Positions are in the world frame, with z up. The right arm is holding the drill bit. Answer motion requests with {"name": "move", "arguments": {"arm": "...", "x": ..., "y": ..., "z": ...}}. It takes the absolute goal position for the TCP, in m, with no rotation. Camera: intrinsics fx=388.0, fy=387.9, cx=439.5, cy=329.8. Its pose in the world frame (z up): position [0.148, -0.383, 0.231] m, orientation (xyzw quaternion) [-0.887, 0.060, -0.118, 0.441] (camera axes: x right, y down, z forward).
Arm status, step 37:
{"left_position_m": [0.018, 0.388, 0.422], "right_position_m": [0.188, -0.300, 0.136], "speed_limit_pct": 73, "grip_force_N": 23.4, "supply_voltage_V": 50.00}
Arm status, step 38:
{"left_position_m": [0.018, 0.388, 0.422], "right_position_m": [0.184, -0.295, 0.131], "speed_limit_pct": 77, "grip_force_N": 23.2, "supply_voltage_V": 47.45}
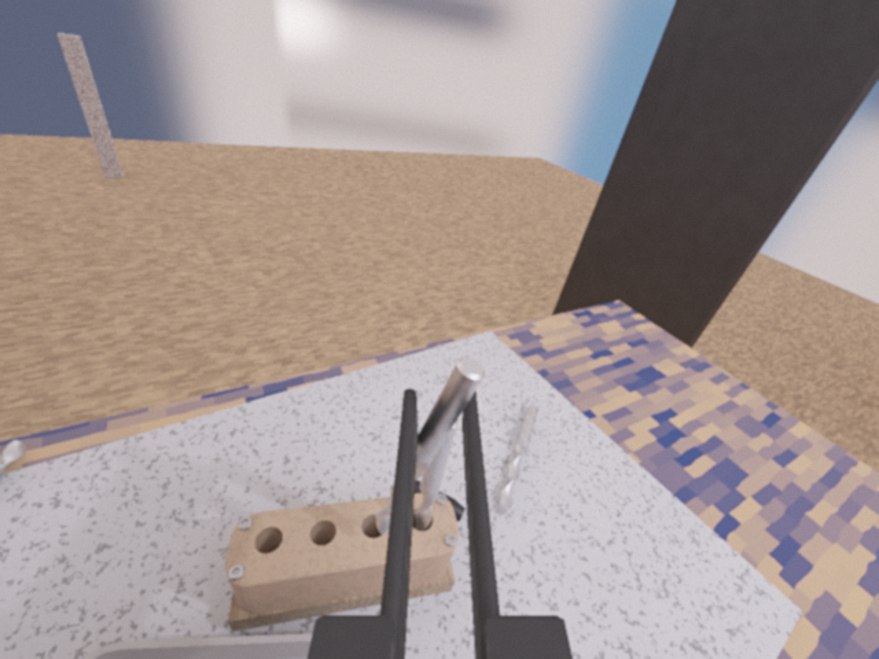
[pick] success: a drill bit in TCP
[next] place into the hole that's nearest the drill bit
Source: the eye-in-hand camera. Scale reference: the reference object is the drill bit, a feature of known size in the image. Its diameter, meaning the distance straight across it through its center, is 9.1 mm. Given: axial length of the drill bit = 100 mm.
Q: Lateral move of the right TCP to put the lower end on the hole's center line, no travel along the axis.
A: {"name": "move", "arguments": {"arm": "right", "x": 0.182, "y": -0.287, "z": 0.131}}
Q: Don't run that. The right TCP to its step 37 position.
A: {"name": "move", "arguments": {"arm": "right", "x": 0.188, "y": -0.300, "z": 0.136}}
